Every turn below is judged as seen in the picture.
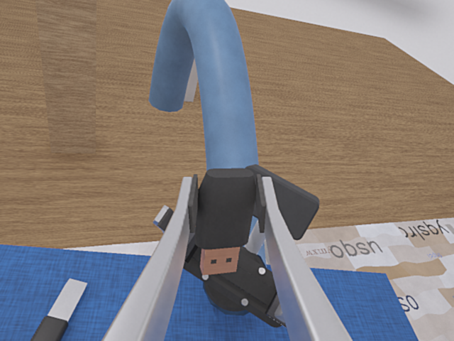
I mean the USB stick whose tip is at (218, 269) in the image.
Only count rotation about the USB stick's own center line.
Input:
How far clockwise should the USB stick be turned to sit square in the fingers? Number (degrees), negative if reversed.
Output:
16
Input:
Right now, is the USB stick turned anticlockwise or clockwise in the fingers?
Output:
anticlockwise
